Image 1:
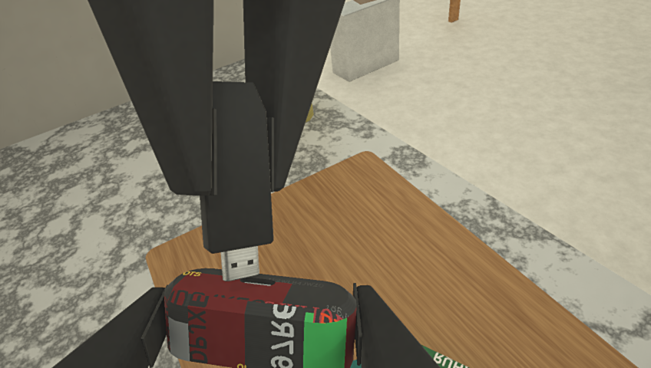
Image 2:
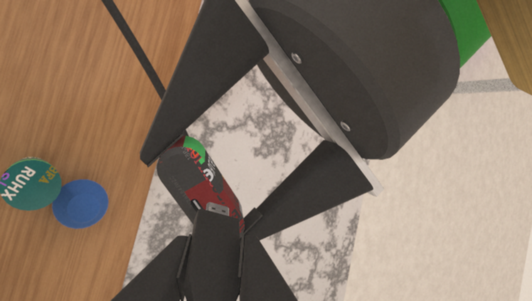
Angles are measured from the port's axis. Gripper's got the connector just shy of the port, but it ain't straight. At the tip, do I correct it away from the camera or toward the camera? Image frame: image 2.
Away
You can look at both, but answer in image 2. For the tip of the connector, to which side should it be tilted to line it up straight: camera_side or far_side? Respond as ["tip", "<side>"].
["tip", "far_side"]
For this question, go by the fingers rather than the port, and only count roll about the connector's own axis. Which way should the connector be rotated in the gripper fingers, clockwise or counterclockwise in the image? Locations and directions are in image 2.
Counterclockwise
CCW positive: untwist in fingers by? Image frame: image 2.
+23°
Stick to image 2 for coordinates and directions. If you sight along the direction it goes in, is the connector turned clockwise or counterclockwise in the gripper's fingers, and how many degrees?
Clockwise, 23 degrees
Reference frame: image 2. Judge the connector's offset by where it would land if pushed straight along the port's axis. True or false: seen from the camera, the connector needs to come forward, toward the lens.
False
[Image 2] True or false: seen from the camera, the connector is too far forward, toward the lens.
True
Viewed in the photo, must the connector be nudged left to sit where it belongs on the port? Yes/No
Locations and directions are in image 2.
Yes
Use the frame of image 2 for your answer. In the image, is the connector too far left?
No
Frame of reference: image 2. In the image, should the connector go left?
Yes
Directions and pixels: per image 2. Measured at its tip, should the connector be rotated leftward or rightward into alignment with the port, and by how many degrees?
Leftward, 3°
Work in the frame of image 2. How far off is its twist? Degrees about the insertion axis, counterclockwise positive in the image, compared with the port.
+40
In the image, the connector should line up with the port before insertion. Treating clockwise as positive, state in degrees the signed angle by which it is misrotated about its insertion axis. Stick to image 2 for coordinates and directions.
-40°
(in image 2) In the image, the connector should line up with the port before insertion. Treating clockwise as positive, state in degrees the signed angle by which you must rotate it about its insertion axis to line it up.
+40°
